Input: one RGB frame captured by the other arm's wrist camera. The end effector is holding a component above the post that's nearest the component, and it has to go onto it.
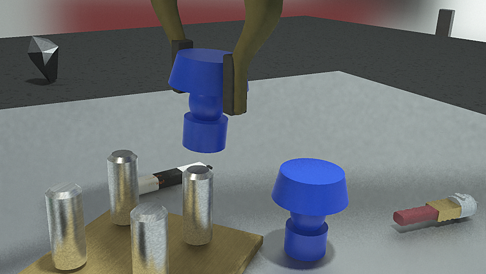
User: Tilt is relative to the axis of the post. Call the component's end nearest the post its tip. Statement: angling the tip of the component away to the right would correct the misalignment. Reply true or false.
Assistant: true
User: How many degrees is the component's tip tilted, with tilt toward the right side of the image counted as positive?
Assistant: -4°
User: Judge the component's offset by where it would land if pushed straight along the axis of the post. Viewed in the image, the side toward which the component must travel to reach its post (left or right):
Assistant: Left
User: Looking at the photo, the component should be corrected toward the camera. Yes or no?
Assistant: Yes
